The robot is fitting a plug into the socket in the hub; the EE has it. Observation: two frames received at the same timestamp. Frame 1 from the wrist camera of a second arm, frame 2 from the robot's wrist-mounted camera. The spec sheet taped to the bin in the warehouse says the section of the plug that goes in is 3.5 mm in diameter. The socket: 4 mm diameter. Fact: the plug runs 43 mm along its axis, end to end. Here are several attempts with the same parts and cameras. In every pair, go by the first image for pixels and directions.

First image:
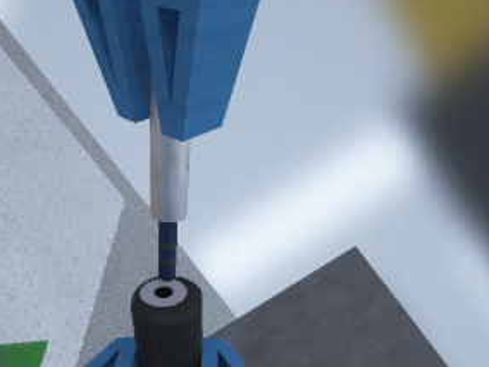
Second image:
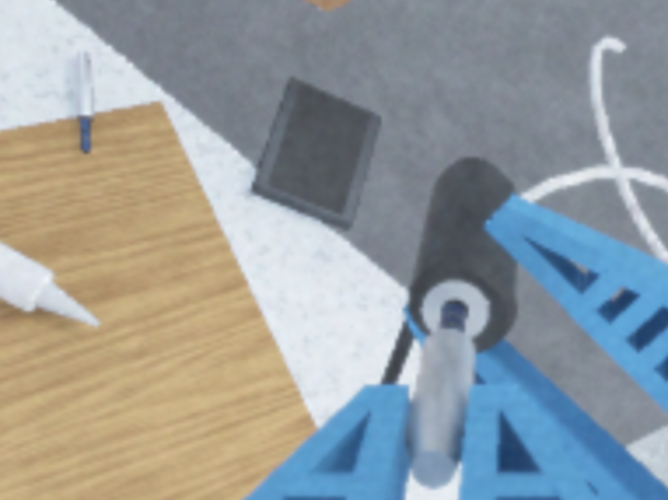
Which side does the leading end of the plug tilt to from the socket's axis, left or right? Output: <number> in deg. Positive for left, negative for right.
4
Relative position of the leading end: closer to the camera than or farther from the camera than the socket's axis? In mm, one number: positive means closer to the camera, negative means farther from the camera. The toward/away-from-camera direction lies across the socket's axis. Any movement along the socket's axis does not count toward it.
-0.6
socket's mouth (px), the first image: x=163, y=292

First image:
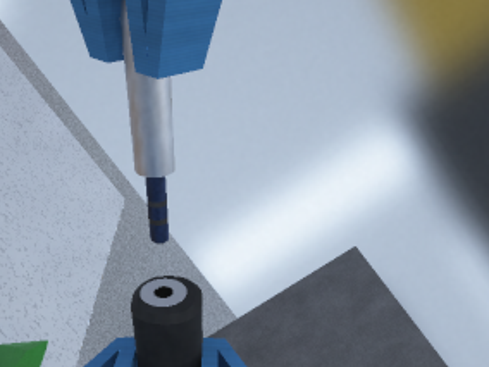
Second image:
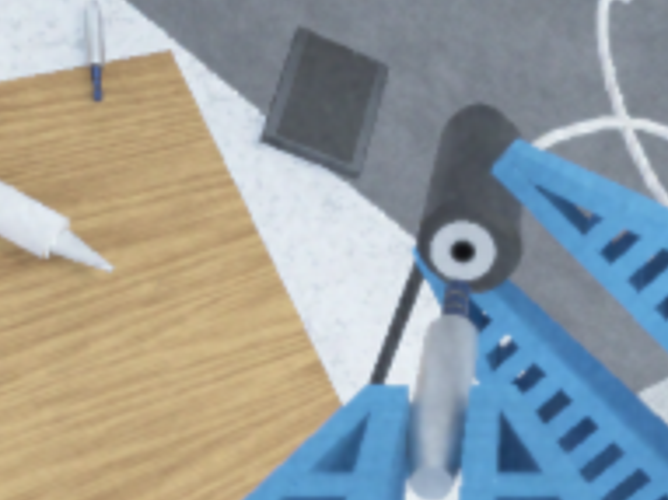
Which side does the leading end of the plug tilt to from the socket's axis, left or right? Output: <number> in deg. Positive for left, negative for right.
0
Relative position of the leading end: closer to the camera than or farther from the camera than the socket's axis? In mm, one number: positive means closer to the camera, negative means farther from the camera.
0.0
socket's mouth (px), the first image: x=163, y=292
